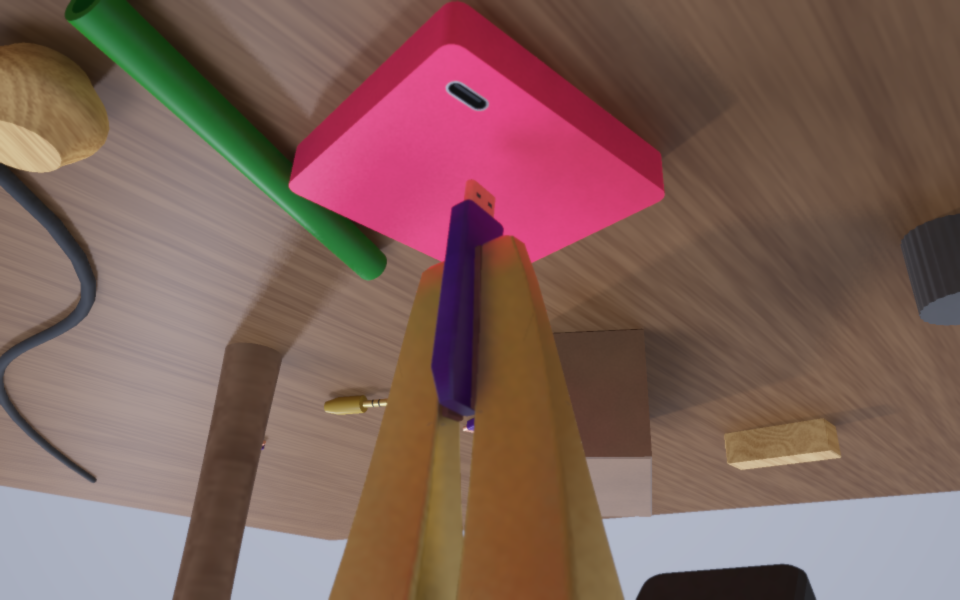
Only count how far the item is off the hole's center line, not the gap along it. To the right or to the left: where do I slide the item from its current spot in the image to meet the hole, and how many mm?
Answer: To the left, 4 mm

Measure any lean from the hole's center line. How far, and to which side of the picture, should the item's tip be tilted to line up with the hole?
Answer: 2.0° to the left

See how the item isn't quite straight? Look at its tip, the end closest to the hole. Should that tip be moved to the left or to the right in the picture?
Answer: Left

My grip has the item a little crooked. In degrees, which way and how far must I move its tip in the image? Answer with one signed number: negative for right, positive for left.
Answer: 2.0°

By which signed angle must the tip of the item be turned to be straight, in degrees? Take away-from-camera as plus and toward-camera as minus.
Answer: -4.4°

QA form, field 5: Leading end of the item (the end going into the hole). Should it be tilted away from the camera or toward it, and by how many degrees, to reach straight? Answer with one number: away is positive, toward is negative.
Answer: -4.4°

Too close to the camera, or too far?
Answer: Too far.

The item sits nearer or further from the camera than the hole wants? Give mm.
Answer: Further, 15 mm.

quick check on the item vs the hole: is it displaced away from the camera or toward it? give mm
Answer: away from the camera, 15 mm

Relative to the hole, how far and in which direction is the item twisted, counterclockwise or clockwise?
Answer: It's twisted 8.2° clockwise.

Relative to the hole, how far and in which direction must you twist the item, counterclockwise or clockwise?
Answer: Twist it 8.2° counterclockwise.

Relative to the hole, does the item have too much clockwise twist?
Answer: Yes.
